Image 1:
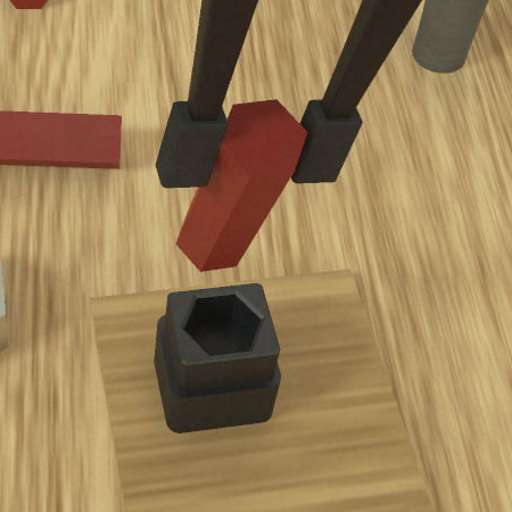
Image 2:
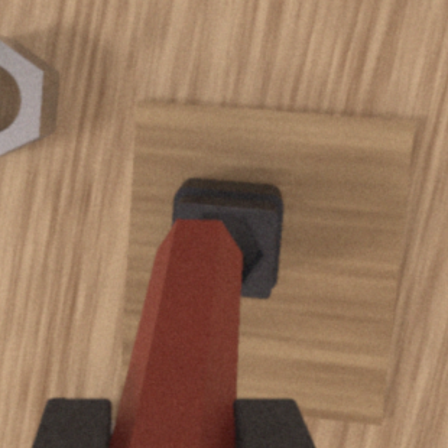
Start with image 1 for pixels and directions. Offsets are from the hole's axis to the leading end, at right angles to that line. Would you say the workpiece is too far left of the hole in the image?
Yes
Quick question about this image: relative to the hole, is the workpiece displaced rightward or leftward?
It's displaced leftward.
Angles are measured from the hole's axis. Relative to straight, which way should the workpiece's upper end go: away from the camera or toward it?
Its upper end should go away from the camera.
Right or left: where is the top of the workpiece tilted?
right
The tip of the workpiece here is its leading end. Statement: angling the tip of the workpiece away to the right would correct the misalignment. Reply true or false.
true
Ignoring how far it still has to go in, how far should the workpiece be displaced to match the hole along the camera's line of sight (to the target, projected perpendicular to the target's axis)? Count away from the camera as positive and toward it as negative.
-4.8 mm
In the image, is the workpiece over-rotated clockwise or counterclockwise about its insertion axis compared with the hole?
counterclockwise
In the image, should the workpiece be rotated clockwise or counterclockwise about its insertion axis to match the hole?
clockwise
